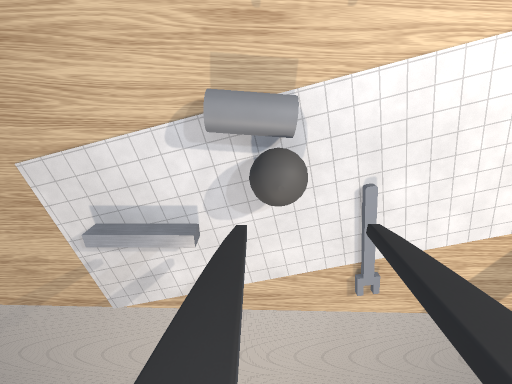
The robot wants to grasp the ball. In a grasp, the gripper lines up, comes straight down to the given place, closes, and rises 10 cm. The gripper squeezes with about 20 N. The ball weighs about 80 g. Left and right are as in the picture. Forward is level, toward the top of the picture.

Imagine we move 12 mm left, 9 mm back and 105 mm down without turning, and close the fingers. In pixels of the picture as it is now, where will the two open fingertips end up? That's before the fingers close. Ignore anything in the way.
[239, 183] and [309, 183]

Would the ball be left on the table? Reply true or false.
false

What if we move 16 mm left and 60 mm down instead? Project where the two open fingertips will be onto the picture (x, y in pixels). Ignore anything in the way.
[231, 192] and [318, 191]

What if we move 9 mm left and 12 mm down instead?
[235, 220] and [346, 219]

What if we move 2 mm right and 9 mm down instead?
[250, 222] and [363, 221]

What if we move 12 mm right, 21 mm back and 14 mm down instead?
[264, 243] and [369, 243]
